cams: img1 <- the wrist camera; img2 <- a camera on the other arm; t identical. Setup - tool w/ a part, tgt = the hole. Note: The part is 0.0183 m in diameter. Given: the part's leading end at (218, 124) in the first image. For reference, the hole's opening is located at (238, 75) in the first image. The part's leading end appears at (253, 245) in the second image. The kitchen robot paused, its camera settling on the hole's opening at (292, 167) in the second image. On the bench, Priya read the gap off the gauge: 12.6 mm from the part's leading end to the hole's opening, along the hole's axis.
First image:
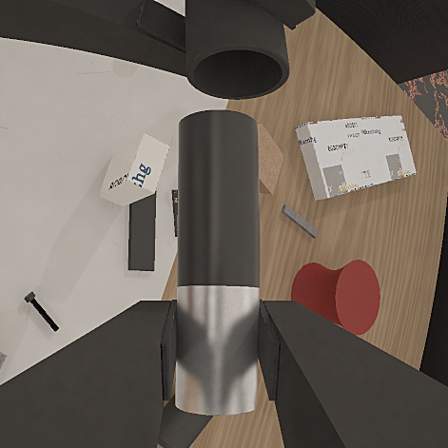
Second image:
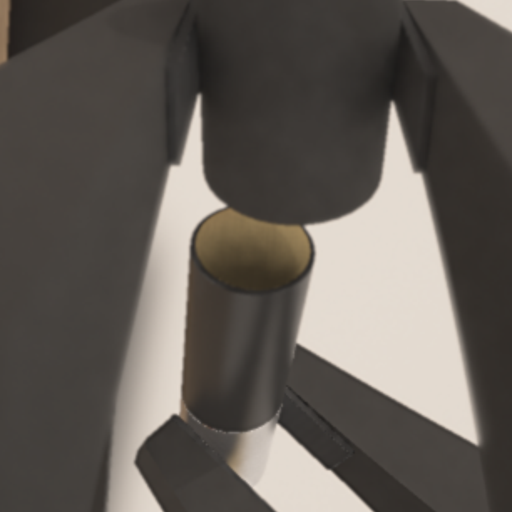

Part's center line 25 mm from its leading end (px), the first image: (218, 228)
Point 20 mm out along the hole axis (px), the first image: (242, 148)
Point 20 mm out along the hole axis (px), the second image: (286, 269)
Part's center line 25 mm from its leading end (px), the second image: (238, 347)
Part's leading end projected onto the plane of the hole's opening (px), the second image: (254, 178)
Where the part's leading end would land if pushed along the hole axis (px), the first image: (216, 80)

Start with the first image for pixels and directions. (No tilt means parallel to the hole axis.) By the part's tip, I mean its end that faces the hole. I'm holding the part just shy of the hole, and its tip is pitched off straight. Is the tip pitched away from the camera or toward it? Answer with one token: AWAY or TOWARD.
TOWARD

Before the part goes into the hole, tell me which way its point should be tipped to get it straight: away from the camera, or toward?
Away

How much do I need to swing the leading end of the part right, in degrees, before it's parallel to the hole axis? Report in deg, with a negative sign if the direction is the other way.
-1

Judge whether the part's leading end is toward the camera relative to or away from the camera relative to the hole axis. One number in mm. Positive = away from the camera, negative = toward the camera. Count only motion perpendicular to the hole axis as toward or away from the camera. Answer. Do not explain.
+2.2

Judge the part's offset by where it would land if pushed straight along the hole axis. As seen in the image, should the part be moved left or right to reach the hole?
Right

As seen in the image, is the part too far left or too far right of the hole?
Too far left

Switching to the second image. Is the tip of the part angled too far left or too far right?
Too far right

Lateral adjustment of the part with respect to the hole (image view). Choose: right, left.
Right

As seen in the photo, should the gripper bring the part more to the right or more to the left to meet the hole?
It should bring it more to the right.
